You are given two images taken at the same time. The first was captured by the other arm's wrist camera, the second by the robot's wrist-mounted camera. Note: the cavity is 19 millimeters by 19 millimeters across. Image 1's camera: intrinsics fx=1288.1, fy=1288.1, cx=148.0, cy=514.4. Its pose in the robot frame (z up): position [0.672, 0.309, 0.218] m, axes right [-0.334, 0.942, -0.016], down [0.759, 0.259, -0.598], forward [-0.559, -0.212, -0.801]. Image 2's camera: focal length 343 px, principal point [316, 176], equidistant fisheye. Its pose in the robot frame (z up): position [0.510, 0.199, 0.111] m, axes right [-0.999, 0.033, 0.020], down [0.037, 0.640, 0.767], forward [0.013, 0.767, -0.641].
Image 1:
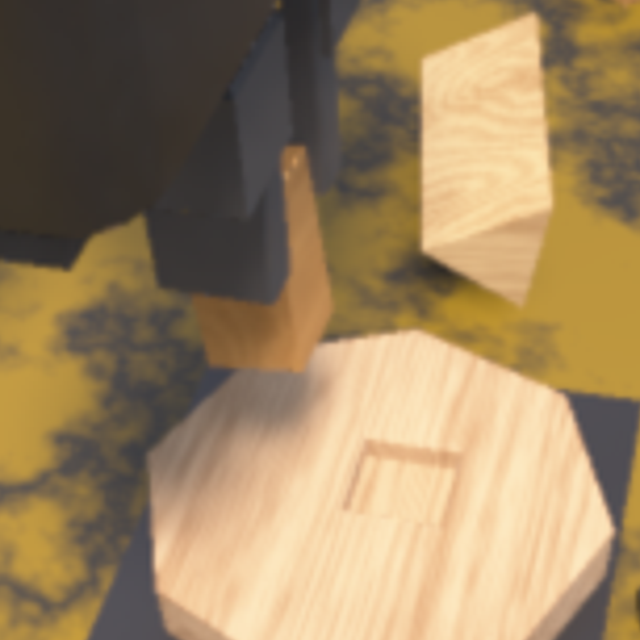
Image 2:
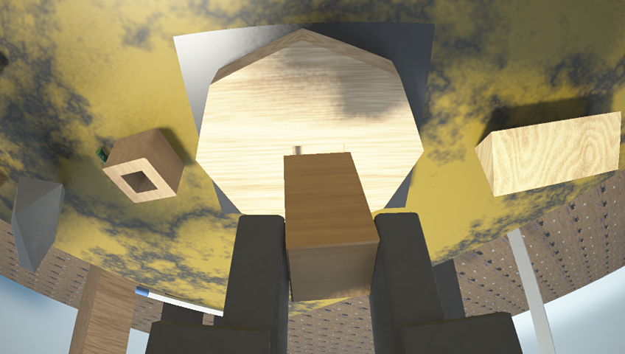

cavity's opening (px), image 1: [401, 478]
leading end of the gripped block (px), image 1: [272, 339]
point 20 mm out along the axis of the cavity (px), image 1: [401, 406]
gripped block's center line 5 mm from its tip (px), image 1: [267, 316]
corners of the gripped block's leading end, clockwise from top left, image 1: [243, 307], [333, 311], [303, 373], [210, 367]
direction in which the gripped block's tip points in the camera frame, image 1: [0.24, 0.71, 0.67]
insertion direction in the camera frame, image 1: [0.15, 0.63, 0.76]
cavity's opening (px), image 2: [320, 165]
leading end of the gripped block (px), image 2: [317, 180]
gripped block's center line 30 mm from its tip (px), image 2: [330, 262]
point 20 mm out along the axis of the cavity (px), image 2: [321, 202]
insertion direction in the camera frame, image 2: [-0.02, -0.67, 0.75]
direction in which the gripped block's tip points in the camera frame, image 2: [-0.09, -0.56, 0.82]
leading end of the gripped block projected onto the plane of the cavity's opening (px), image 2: [315, 115]
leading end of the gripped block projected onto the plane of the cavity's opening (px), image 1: [285, 463]
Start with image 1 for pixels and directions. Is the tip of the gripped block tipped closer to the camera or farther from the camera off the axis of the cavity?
closer
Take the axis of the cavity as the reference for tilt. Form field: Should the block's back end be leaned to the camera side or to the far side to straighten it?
The back end should be leaned 7° to the camera side.
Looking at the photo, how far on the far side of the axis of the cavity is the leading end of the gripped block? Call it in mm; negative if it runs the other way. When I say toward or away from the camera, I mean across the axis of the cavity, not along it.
+5.7
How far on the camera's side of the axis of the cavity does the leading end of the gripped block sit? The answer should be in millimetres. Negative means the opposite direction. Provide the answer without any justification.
-5.7
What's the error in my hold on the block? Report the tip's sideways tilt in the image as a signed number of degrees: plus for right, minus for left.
6°
